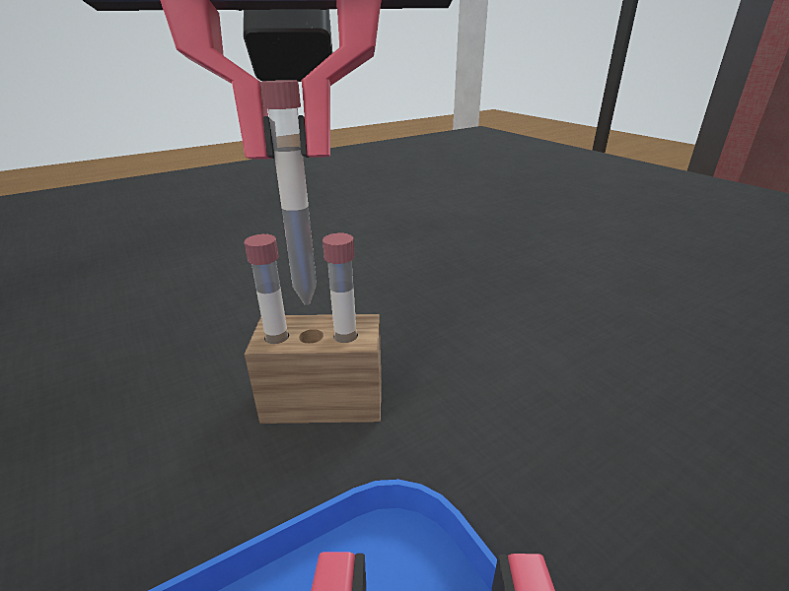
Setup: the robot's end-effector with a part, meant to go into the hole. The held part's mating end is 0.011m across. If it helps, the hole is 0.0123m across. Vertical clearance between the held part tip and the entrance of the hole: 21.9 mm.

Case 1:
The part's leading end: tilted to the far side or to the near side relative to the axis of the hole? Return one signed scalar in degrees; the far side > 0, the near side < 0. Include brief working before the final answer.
If it were straight, the part would be seen about 59° from end-on
It's seen about 62° from end-on
Its rear end leans 62 - 59 = 3° to the far side, so its leading end points to the near side
Final answer: -3
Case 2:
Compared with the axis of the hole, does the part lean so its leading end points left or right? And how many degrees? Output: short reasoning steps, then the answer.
Leading end at [306, 303]
50 mm back along its center line: [294, 199]
If it were straight, that would be at [293, 201]
The difference has a component of 0.4 px right
At about 2.44 px/mm, that's 0.4 / 2.44 = 0.2 mm
Its rear end leans asin(0.2 / 50) = 0° that way
Final answer: 0 degrees
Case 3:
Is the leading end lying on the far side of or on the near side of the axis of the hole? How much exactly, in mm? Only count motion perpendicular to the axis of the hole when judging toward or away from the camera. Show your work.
Leading end at [306, 303], hole at [311, 336]
Gap along the axis ≈ 21.9 mm
Pushed straight in, it lands at [311, 341]
Its miss has a component of 5.0 px to the near side
Scale that way ≈ 1.15 px/mm
Offset = 5.0 / 1.15 = 4.3 mm
Final answer: Near side, 4.3 mm
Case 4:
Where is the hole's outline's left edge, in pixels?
[298, 337]
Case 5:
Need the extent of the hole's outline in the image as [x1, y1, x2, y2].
[298, 329, 323, 343]
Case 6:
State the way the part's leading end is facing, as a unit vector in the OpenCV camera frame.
[0.02, 0.88, 0.47]
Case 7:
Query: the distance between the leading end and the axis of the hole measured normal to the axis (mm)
4.4 mm
